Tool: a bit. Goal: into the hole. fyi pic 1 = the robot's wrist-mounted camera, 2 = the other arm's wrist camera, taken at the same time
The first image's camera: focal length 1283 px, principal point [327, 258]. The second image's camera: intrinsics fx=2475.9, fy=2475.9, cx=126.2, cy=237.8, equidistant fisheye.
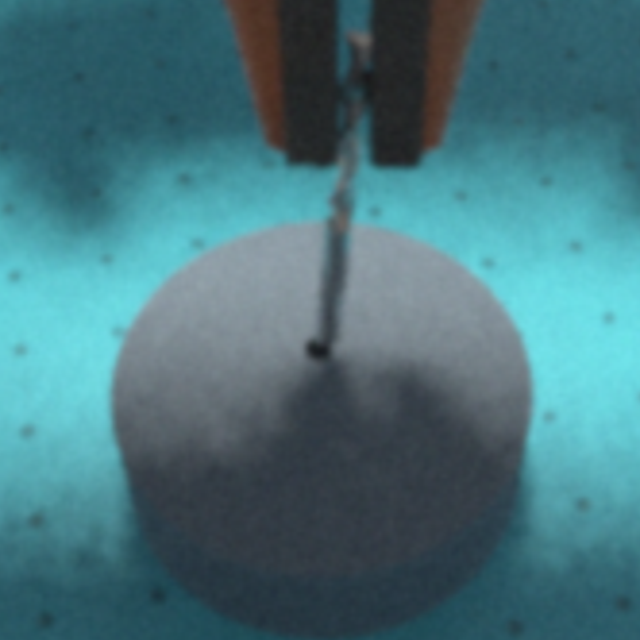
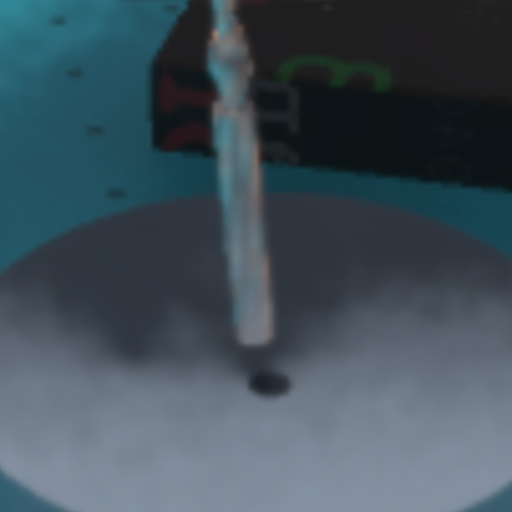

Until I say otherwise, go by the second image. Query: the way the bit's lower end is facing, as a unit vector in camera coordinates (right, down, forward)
[0.11, 0.85, 0.52]

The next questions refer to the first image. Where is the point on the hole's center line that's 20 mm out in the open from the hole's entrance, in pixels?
[315, 257]

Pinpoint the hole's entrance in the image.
[318, 348]

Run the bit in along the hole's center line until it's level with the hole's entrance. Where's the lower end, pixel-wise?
[327, 355]

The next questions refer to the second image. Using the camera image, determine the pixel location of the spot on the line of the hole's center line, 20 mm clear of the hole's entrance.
[270, 194]

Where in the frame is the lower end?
[255, 337]

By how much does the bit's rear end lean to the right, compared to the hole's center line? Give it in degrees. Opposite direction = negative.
-4

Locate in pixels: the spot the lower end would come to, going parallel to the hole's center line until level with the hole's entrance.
[255, 377]

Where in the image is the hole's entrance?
[270, 384]

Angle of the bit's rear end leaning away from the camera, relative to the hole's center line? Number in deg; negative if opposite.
0

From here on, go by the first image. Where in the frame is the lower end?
[327, 336]

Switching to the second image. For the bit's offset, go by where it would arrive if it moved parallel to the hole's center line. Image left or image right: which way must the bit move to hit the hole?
Image right

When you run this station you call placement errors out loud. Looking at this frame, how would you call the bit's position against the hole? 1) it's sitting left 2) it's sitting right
1

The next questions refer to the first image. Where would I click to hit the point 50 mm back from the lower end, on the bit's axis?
[357, 61]
